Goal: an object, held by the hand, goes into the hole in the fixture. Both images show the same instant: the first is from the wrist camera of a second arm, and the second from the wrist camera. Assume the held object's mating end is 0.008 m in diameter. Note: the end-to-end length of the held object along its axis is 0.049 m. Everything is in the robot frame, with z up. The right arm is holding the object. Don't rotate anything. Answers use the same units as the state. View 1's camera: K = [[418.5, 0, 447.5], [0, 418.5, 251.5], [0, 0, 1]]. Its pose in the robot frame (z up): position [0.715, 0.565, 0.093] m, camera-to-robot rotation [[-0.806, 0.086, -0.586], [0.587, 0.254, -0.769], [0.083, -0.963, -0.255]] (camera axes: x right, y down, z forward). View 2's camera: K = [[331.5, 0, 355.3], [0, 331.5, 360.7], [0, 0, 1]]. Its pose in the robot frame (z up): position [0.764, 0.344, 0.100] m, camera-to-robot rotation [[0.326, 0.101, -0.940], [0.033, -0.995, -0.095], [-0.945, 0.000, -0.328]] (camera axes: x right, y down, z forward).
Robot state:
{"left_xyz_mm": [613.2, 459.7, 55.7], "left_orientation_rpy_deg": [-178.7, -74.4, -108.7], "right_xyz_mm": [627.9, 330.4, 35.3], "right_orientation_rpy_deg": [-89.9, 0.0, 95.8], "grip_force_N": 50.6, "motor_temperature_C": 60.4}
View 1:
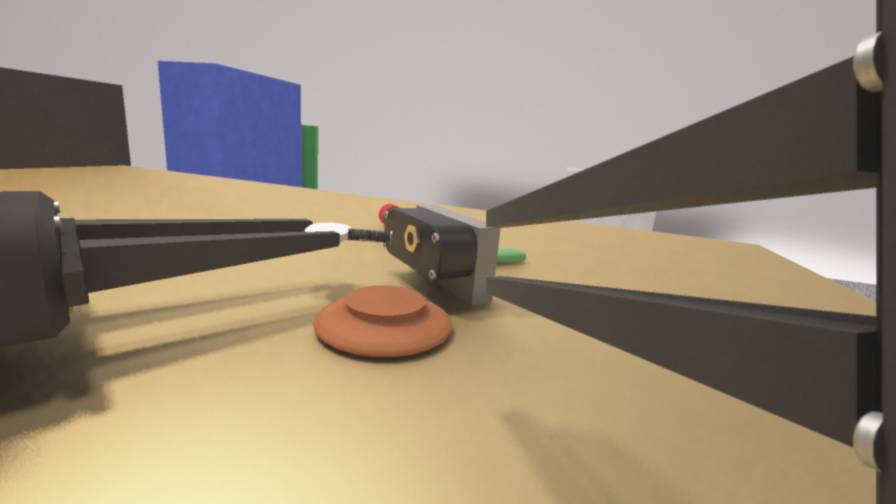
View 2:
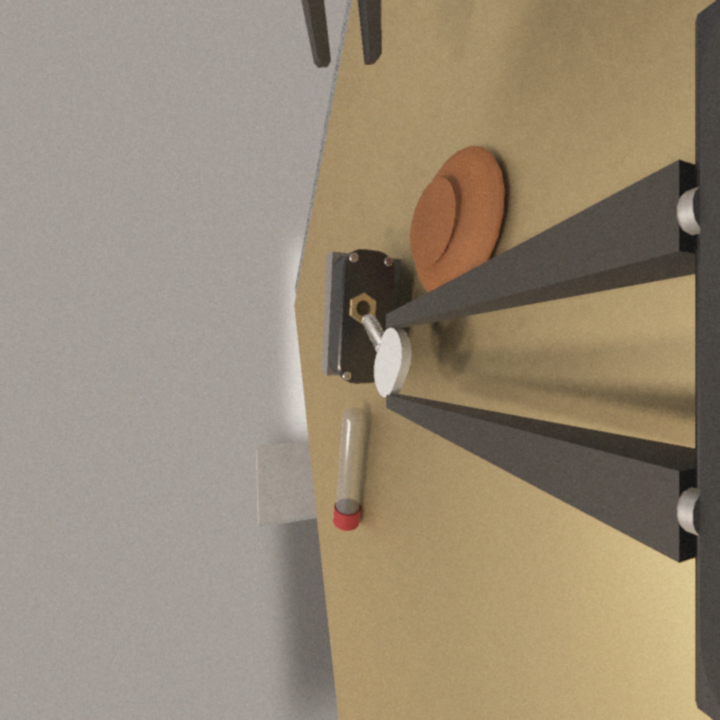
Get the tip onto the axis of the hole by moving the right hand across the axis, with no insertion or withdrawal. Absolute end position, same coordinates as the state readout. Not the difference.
[628.4, 336.3, 35.3]
